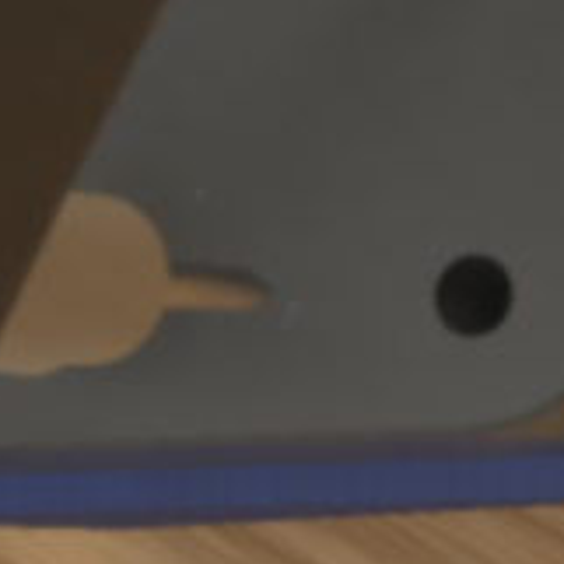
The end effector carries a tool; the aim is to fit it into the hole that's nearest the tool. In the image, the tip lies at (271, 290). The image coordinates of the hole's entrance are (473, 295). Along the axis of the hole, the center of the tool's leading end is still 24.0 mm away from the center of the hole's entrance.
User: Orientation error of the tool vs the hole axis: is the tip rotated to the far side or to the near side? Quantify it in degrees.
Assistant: Near side, 1°
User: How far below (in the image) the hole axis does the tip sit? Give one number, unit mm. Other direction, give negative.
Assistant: +1.9
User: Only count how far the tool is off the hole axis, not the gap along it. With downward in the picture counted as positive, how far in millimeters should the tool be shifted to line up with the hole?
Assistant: -1.9 mm
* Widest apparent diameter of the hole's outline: 85 px
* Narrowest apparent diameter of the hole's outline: 78 px
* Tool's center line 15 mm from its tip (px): (110, 280)
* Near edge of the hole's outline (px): (512, 304)
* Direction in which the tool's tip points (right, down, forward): [0.57, -0.01, 0.82]
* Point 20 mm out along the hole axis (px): (311, 257)
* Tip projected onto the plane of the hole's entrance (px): (470, 332)
